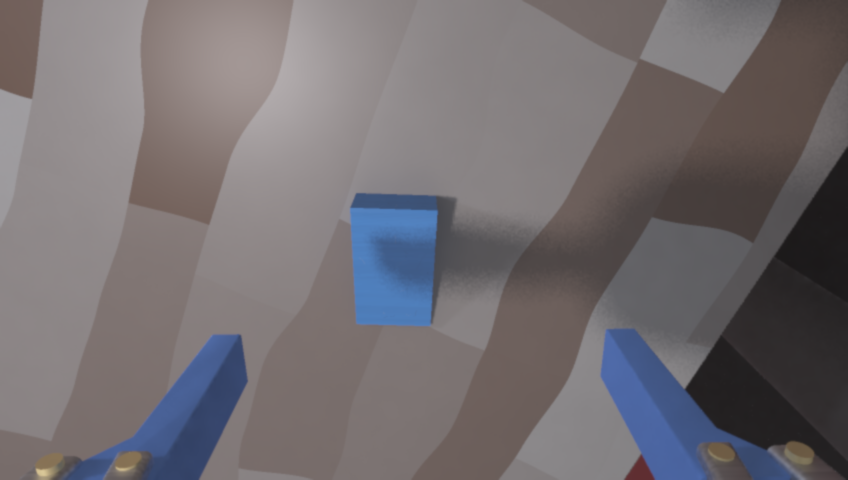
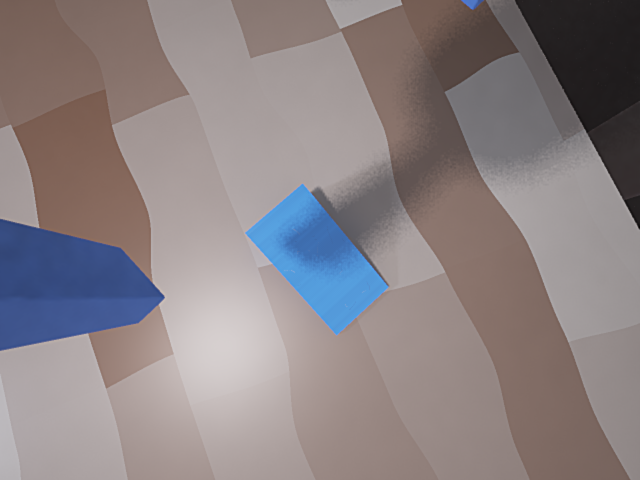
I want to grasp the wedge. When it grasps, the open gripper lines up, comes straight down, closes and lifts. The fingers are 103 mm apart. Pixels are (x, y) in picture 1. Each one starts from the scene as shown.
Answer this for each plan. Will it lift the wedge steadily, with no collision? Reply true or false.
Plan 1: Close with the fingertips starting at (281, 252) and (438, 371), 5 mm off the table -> false
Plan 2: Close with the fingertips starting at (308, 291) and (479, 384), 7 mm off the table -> false
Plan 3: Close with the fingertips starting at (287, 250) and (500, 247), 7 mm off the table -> true
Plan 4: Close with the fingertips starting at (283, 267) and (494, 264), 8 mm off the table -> true
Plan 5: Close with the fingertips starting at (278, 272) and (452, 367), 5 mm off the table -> false
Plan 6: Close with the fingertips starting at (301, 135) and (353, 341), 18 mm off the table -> false
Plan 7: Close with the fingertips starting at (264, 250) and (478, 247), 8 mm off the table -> true
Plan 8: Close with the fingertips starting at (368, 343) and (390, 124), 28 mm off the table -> false
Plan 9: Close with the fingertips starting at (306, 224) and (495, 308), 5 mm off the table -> true
